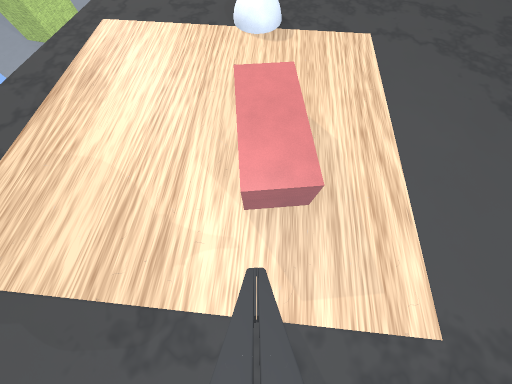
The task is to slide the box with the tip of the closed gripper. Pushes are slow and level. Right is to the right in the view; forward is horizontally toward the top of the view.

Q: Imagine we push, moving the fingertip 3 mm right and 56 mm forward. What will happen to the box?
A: It slides along with almost no turn.

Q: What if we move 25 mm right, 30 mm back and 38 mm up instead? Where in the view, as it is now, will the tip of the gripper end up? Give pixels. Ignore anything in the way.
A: (324, 360)

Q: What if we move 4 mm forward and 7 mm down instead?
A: (256, 264)
